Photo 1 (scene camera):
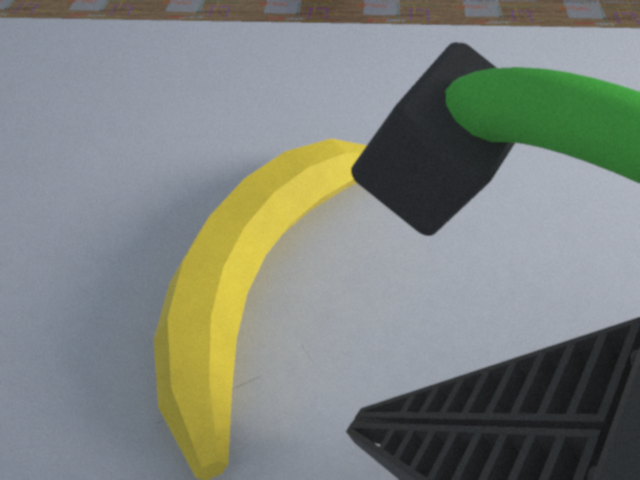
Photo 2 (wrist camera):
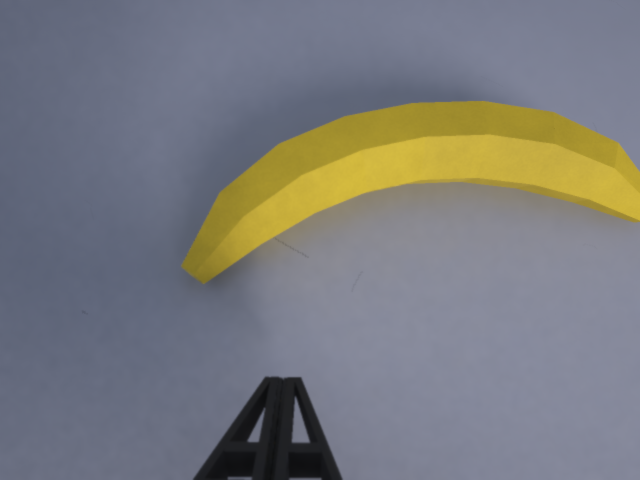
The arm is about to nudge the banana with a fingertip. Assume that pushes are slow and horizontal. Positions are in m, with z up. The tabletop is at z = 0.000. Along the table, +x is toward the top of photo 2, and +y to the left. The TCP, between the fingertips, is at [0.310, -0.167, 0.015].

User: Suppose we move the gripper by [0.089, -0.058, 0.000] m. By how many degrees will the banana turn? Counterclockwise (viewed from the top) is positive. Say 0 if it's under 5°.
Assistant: 0

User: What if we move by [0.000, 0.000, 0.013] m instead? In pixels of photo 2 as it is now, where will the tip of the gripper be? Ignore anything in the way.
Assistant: [278, 379]

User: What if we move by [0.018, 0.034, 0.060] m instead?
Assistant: [29, 232]
